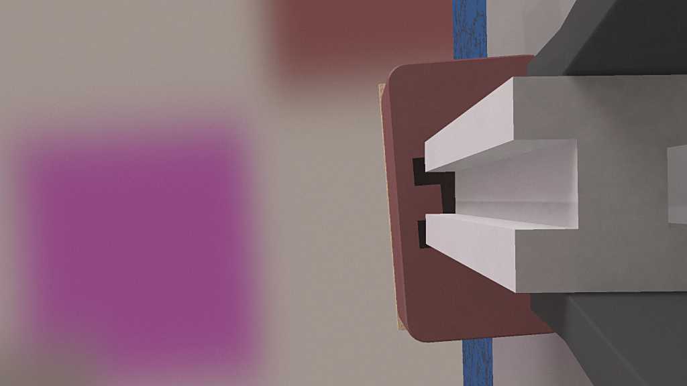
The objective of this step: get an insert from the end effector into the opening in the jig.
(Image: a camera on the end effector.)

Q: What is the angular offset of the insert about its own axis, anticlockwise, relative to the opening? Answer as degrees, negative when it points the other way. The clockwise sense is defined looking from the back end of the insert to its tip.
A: -4

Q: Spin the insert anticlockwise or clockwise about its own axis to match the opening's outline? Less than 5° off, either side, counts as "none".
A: none

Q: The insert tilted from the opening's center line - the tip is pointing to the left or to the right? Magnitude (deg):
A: 0°

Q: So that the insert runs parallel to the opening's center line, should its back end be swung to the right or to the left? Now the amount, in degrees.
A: 0°

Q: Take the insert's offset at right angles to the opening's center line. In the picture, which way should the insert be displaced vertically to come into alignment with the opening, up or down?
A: Down

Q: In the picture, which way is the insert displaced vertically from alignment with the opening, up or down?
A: Up

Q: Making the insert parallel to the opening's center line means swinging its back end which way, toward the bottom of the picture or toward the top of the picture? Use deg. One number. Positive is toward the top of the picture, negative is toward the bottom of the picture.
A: 2

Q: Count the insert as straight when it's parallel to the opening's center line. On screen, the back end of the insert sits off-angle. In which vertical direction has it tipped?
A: Down

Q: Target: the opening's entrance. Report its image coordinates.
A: [461, 199]

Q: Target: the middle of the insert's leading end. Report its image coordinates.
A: [476, 192]

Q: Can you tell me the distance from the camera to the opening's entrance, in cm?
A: 27.4 cm

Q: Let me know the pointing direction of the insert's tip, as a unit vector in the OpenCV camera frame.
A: [0.01, 0.01, 1.00]

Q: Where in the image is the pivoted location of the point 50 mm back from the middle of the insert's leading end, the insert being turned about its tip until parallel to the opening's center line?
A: [512, 183]

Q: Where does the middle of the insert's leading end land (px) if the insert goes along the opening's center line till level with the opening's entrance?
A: [459, 196]
